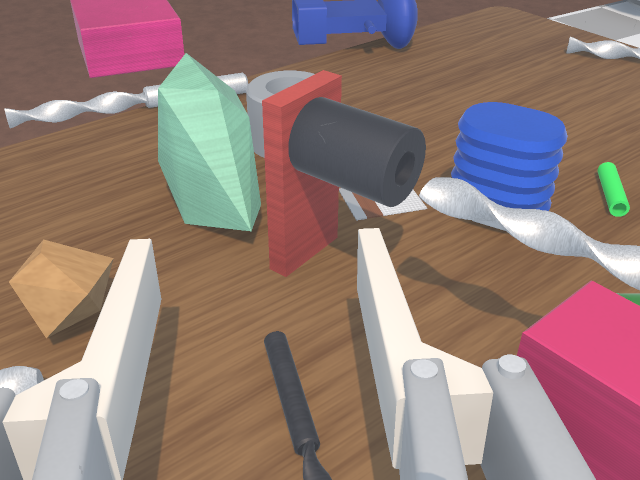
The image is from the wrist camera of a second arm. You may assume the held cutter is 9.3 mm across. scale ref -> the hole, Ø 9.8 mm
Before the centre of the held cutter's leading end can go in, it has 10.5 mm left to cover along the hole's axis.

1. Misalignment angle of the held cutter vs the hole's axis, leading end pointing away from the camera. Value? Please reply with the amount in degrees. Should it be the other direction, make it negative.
0.0
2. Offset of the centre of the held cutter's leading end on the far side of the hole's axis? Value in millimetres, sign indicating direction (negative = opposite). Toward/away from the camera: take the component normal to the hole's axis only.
-5
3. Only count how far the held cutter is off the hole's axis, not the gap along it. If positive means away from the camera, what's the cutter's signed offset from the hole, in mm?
-5 mm
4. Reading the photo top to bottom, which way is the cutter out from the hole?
Toward the bottom
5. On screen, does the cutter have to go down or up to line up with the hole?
Up
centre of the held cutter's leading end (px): (428, 187)
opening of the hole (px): (405, 168)
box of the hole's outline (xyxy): [394, 150, 414, 186]
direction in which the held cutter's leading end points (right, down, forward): [-0.79, -0.37, 0.49]
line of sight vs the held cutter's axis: 67.1°
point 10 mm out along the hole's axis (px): (438, 180)
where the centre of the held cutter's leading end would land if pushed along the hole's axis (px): (393, 174)
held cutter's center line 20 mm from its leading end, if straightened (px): (502, 215)
